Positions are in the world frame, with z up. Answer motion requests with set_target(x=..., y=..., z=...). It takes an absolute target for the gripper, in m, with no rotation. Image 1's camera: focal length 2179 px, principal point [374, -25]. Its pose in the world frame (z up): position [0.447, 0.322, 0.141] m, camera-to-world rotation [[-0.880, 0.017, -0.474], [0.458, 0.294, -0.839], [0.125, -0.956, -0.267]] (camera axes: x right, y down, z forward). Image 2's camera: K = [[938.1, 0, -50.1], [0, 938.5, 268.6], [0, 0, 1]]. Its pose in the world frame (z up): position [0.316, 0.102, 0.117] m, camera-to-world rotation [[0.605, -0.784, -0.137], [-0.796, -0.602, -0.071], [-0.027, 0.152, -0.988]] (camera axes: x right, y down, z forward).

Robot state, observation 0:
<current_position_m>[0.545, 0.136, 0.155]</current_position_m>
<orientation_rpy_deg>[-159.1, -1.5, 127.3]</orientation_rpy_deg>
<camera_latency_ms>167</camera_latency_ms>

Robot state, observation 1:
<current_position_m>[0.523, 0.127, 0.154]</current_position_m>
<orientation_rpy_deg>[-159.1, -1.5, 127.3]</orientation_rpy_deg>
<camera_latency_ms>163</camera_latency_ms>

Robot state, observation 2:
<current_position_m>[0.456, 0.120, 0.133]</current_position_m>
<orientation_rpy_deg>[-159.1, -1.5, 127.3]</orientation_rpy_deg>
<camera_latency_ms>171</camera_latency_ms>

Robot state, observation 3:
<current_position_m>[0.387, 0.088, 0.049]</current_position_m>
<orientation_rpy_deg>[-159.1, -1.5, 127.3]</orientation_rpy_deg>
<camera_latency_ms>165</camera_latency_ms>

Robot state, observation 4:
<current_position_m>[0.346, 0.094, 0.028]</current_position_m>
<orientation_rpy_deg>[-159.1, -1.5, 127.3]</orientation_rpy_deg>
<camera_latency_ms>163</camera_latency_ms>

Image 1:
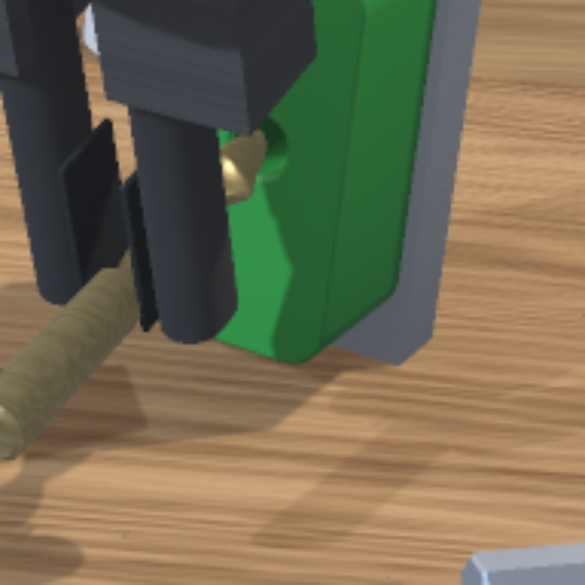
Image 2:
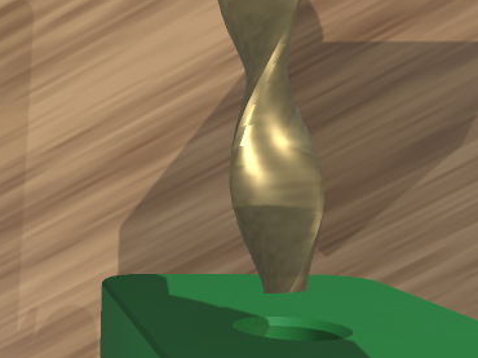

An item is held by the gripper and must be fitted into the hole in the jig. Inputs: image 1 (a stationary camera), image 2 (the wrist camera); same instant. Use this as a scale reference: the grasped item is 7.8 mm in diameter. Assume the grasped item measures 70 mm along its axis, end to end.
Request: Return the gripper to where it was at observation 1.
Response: set_target(x=0.523, y=0.127, z=0.154)
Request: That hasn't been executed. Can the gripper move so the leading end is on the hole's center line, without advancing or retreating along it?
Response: set_target(x=0.347, y=0.093, z=0.028)
